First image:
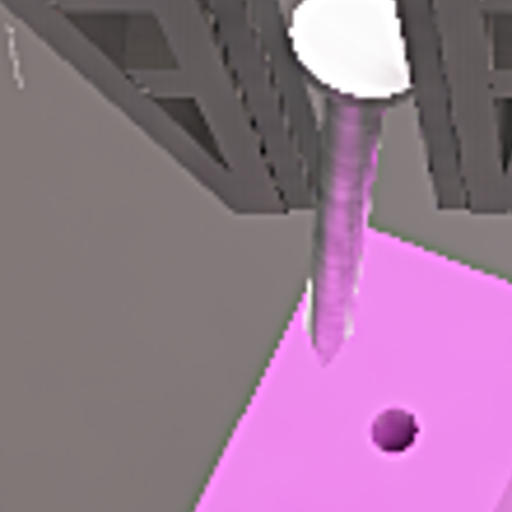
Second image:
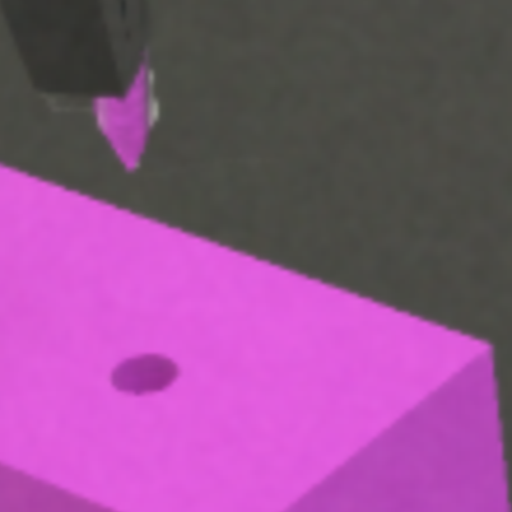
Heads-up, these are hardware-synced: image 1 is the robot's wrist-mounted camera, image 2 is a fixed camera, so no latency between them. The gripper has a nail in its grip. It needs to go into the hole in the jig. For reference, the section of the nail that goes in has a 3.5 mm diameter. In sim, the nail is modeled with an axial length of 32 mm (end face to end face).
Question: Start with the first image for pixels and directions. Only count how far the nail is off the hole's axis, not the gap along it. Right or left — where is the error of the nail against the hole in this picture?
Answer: Left
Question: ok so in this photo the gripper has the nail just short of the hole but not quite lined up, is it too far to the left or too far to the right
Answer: too far to the left
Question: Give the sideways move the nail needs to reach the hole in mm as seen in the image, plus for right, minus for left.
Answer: +2 mm
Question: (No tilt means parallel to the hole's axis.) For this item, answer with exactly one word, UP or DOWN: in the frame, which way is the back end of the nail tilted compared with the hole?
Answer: UP
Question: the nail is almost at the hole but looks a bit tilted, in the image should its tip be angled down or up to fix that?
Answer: its tip should be angled up.
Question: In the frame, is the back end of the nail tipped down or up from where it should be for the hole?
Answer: up
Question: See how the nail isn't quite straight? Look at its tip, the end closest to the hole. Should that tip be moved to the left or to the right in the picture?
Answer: Right
